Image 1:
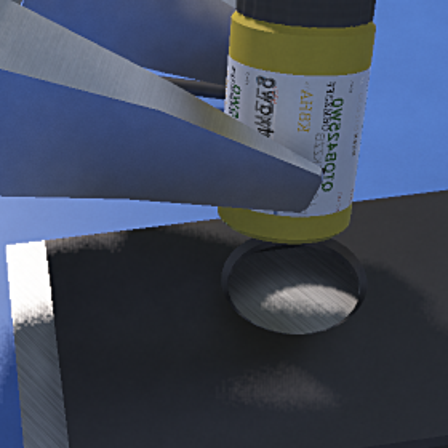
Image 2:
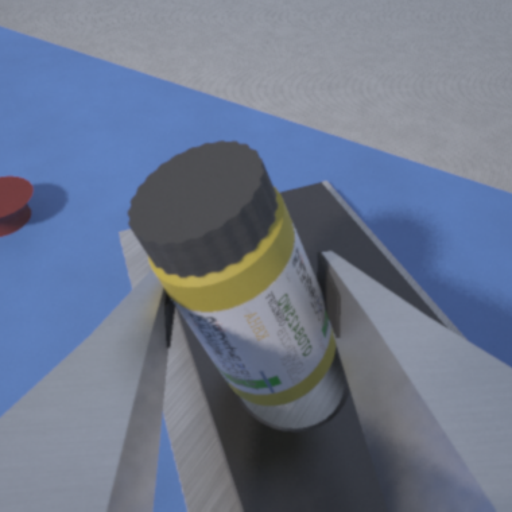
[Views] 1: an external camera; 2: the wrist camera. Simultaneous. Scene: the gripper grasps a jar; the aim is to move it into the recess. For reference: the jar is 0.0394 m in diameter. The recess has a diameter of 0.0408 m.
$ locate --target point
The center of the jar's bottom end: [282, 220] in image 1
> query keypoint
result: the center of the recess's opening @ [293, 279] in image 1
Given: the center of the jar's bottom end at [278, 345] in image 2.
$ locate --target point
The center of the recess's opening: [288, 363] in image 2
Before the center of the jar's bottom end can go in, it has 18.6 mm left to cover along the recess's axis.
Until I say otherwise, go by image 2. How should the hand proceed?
Tilt the jar's upper end 21° to the right and 5° further from the camera, pivoting on its leading end. Shift the jar 4 mm to the right and 6 mm further from the camera. Then slide it straight in.
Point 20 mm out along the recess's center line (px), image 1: [298, 231]
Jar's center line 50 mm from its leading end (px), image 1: [300, 49]
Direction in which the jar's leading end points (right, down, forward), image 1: [-0.05, 0.87, 0.49]
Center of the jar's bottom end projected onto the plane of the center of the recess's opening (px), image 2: [274, 378]
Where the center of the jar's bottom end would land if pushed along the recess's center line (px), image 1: [279, 265]
